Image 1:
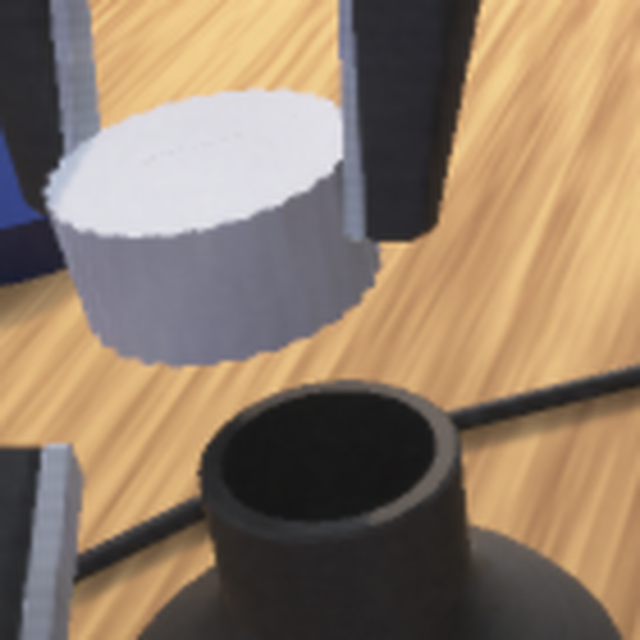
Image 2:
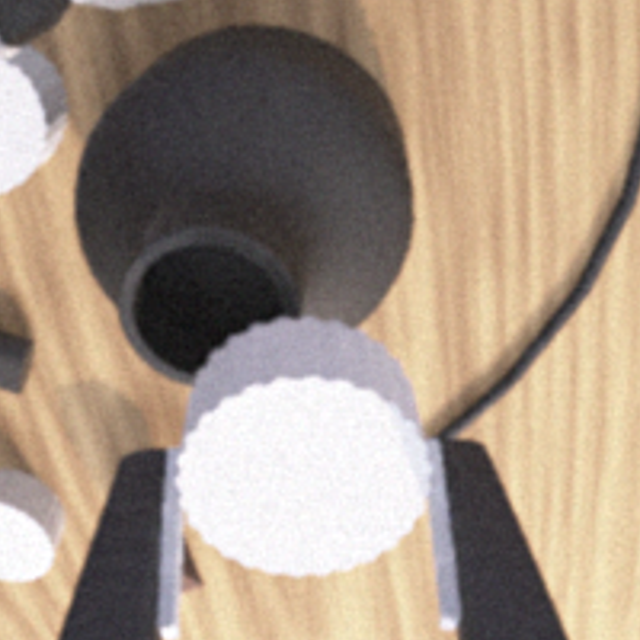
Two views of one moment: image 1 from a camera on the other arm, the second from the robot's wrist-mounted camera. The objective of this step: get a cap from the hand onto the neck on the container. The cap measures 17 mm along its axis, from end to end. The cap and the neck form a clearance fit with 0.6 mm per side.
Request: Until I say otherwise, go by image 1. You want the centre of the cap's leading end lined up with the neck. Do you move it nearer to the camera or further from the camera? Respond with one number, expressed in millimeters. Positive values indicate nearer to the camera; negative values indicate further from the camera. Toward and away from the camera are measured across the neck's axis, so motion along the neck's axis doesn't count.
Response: 19
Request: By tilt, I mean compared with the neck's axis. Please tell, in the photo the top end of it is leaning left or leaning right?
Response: left
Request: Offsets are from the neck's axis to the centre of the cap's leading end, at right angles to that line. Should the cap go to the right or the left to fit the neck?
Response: It should go to the right.
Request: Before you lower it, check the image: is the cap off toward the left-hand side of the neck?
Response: Yes
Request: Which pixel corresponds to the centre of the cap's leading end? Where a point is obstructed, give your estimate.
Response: [235, 283]
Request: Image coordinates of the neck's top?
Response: [328, 452]
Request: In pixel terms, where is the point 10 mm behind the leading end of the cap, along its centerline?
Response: [214, 211]
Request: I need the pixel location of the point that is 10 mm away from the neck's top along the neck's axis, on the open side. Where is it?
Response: [317, 384]
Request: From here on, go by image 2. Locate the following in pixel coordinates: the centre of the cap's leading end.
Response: [302, 418]
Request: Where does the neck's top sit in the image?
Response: [206, 314]
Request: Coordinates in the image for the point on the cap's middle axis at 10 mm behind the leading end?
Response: [303, 456]
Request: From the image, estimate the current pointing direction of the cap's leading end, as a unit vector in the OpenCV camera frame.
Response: [-0.04, -0.63, 0.77]
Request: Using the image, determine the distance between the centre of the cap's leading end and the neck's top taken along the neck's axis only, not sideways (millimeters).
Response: 14
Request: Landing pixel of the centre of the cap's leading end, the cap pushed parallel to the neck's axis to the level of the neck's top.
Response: [307, 370]
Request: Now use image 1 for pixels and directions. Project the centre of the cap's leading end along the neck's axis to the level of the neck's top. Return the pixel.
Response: [253, 378]
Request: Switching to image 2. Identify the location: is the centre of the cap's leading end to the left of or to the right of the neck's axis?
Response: right
